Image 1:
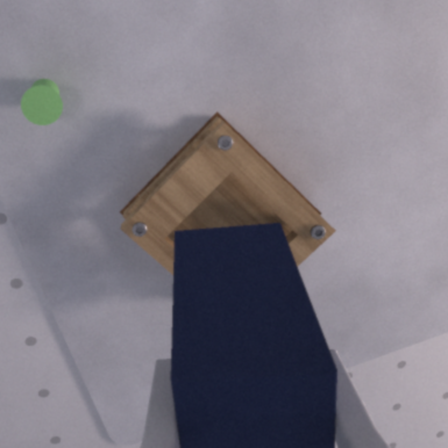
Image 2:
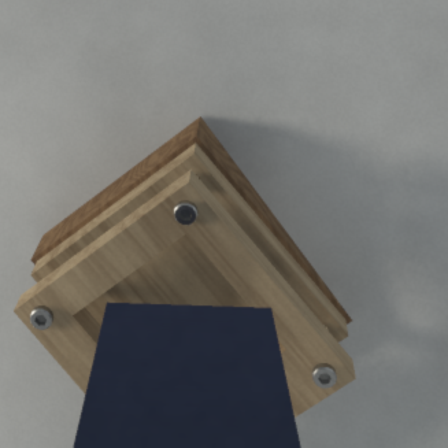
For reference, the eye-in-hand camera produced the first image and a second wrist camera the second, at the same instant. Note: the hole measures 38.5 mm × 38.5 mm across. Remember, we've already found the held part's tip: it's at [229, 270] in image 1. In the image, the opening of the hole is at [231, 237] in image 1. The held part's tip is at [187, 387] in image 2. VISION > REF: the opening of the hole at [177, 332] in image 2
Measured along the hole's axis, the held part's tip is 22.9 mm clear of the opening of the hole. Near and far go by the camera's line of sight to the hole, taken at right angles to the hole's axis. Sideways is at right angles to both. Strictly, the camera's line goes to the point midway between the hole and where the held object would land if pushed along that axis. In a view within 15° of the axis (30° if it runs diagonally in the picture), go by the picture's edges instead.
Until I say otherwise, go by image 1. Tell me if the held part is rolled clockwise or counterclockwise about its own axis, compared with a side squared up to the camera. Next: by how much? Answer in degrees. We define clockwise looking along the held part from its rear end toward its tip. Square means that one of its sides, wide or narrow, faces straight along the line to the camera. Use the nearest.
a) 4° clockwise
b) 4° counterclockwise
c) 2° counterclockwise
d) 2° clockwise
a
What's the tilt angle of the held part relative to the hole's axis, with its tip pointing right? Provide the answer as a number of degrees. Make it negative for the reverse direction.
7
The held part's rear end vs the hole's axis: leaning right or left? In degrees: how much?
Left, 7°
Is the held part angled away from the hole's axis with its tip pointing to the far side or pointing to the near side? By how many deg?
Near side, 8°
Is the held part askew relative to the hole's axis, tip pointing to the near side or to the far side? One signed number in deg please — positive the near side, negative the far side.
8
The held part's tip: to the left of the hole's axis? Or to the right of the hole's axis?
Left
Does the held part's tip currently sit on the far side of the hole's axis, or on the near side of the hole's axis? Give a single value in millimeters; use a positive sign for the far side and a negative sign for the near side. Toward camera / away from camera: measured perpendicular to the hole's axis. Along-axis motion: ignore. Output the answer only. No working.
2.2
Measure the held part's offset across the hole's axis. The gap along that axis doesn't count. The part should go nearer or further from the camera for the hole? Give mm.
Nearer, 2.2 mm.
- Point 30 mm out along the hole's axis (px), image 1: [245, 267]
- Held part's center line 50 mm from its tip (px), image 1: [247, 377]
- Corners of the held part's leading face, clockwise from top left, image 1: [175, 231], [278, 223], [280, 307], [185, 313]
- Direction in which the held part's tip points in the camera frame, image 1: [0.04, -0.39, 0.92]
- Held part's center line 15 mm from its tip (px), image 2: [187, 429]
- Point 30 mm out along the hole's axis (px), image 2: [164, 424]
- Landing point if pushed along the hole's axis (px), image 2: [195, 320]
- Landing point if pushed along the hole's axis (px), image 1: [221, 246]
